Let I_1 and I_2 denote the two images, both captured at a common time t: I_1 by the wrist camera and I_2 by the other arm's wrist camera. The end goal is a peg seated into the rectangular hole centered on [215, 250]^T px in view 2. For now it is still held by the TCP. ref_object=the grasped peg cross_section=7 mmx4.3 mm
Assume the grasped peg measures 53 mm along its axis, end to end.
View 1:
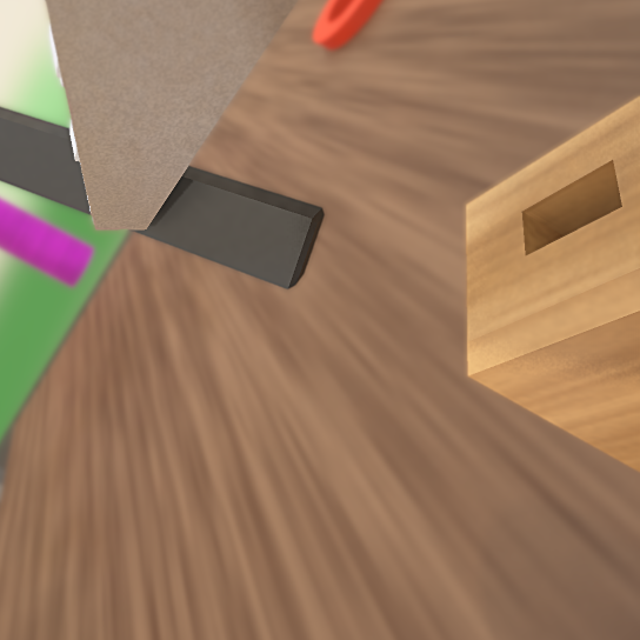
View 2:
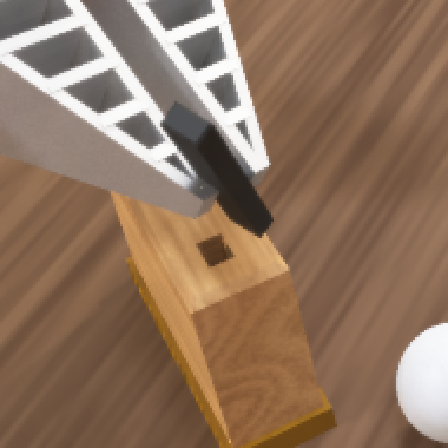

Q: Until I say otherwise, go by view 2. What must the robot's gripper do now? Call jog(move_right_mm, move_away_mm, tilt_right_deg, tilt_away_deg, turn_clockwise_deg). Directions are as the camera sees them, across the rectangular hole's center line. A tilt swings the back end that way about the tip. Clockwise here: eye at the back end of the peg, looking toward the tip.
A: jog(-8.2, 11.1, 7, 31, 26)
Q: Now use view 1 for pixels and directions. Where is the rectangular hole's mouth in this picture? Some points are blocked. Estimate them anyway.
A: [567, 209]
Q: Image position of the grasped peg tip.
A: [310, 250]
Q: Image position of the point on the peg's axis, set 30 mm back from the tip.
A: [36, 155]
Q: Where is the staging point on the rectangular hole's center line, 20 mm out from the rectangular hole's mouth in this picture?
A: [363, 88]
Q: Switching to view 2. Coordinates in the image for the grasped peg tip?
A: [252, 220]
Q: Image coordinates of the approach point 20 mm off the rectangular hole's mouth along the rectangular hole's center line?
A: [193, 173]
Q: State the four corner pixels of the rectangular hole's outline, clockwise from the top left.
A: [195, 244], [220, 233], [235, 256], [209, 267]
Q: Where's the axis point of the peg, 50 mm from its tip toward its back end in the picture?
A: [189, 129]
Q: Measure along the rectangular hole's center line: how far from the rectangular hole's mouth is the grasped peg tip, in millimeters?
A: 14 mm
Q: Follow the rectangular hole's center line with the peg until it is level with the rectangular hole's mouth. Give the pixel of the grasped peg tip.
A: [266, 275]
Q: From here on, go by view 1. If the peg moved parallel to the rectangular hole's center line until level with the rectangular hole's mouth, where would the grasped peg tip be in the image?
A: [443, 325]
